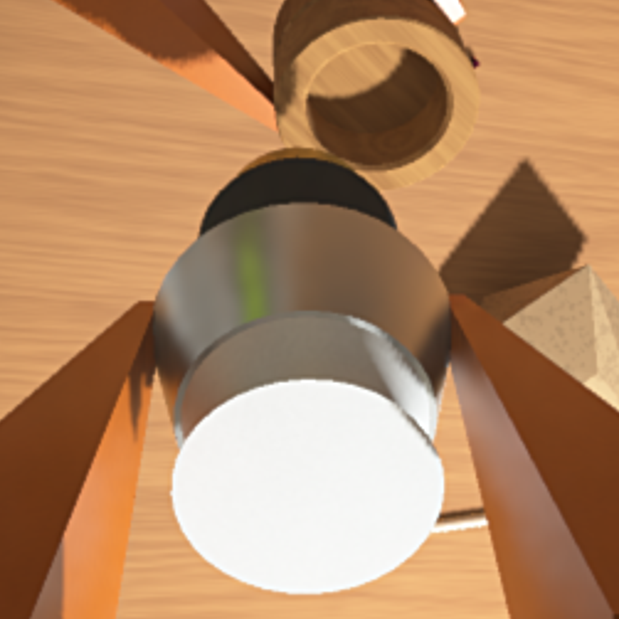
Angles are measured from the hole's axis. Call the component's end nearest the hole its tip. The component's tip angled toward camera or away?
away

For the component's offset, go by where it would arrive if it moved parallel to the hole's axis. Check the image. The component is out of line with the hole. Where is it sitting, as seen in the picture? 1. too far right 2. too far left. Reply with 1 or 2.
2

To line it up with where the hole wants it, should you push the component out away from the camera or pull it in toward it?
Pull in

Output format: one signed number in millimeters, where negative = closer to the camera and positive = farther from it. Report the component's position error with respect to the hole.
6.8
